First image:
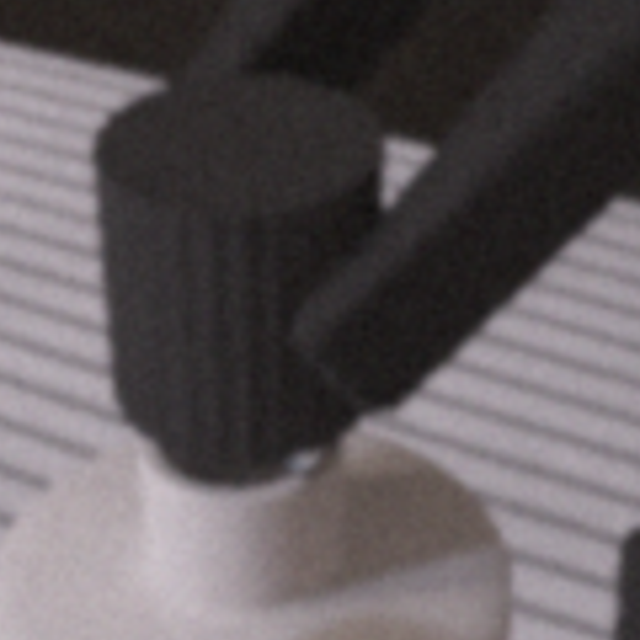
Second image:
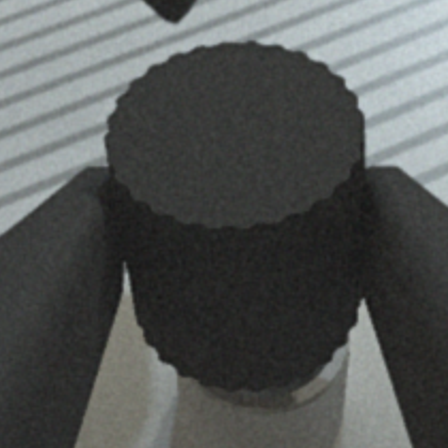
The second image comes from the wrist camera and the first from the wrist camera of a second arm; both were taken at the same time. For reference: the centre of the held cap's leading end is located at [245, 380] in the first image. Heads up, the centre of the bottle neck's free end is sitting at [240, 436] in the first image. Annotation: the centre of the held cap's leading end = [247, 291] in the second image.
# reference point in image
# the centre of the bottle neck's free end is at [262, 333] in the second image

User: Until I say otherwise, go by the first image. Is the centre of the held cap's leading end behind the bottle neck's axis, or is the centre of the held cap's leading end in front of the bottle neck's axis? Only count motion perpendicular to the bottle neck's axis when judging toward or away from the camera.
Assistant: In front

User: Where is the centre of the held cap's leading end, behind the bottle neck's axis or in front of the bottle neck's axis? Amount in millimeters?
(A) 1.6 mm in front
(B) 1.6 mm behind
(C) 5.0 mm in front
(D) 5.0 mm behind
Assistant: A

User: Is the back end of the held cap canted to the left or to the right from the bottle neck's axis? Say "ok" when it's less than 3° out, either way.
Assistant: ok

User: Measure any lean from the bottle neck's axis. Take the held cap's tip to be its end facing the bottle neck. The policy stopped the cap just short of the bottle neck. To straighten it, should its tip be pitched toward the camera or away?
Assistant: Its tip should be pitched toward the camera.

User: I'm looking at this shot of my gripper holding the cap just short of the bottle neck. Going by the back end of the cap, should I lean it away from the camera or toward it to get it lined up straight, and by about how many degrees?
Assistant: Away from the camera, 2°

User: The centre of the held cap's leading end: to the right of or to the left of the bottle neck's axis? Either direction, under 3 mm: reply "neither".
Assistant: neither

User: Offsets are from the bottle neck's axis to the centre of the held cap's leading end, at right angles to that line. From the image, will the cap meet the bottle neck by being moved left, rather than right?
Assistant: Yes
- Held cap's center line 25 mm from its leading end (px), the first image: [239, 167]
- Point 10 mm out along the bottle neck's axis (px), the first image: [235, 358]
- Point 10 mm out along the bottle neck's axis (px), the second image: [262, 283]
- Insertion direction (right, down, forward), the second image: [0.02, 0.76, 0.64]
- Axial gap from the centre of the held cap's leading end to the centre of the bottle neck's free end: 8.3 mm
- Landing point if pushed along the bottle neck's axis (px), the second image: [247, 332]
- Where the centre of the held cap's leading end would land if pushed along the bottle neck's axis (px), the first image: [249, 444]

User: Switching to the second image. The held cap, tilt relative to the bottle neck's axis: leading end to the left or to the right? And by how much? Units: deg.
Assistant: Right, 3°

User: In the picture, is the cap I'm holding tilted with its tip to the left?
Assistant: No
